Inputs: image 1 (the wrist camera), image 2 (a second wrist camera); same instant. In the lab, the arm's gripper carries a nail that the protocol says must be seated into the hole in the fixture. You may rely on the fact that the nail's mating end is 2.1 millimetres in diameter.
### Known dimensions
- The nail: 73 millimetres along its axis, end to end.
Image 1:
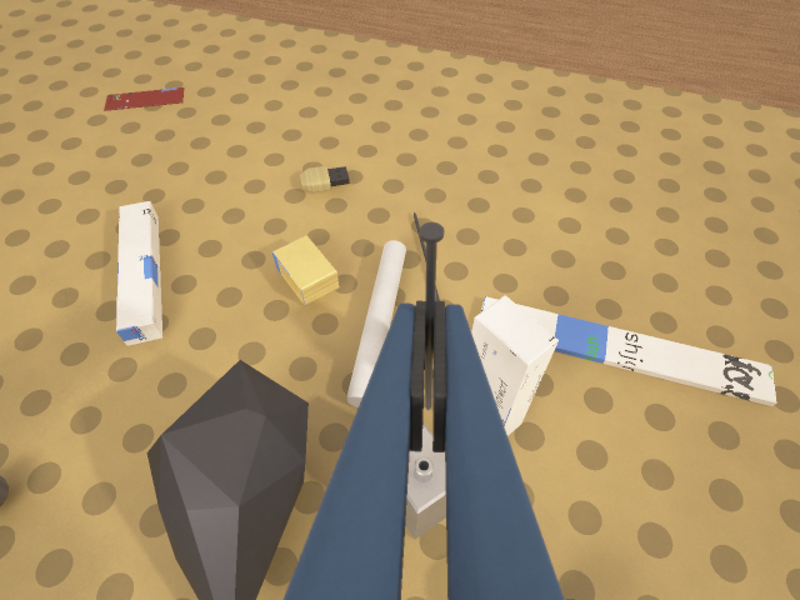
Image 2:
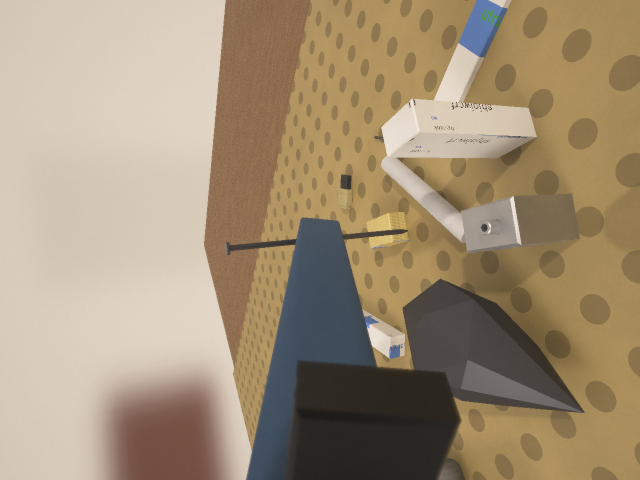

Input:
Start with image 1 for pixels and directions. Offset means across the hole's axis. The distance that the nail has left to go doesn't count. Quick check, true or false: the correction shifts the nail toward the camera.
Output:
True

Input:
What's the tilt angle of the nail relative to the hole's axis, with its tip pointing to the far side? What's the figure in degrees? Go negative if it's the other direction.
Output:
-1.2

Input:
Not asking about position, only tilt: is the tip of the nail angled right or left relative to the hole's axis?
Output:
right

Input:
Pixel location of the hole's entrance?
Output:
[423, 465]

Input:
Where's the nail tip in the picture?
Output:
[428, 410]

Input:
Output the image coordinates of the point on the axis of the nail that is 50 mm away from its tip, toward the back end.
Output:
[430, 305]

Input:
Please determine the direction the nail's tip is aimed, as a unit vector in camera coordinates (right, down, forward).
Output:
[0.03, 0.62, 0.79]

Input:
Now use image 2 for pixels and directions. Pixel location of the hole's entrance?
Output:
[484, 227]

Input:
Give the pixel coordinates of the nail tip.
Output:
[408, 230]

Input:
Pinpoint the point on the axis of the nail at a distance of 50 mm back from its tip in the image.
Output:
[290, 242]

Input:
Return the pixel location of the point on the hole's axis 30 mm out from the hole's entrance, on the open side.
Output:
[428, 232]

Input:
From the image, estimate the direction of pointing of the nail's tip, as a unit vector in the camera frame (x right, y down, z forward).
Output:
[0.92, -0.09, 0.38]

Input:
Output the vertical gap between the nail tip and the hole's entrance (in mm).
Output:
37.8 mm

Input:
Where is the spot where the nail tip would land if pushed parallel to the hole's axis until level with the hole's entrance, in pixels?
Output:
[479, 225]

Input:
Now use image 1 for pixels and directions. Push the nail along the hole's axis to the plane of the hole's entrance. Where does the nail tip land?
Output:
[423, 457]

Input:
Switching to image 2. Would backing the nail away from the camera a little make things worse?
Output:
Yes
